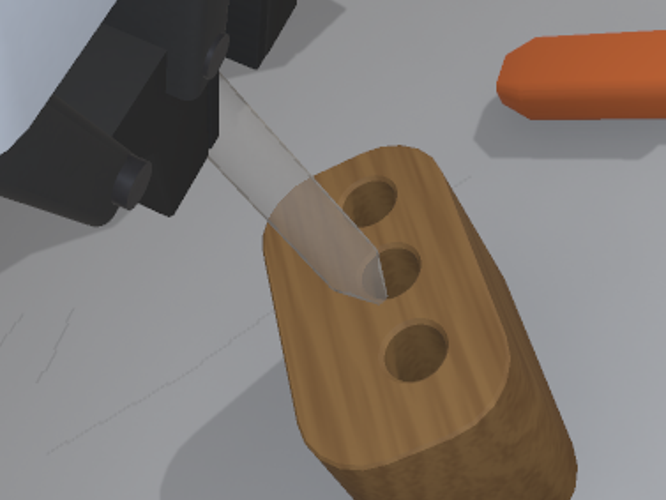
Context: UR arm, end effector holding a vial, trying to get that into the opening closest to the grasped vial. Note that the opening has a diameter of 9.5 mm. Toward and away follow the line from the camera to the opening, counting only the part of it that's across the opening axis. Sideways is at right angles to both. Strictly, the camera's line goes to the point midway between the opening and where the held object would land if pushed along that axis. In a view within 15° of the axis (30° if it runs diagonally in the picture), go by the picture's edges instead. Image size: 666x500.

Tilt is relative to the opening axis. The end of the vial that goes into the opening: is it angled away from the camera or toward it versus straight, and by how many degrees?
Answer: Toward the camera, 7°
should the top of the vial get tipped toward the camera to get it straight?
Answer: yes
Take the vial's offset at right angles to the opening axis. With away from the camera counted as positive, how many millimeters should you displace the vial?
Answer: 2.0 mm
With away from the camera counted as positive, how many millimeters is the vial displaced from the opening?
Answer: -2.0 mm
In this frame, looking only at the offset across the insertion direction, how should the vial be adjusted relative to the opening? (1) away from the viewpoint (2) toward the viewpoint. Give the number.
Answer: 1
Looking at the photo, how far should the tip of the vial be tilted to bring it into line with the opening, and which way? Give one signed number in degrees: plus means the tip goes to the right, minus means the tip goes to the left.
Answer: -6°
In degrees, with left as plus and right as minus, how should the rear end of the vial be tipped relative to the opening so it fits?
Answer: -6°
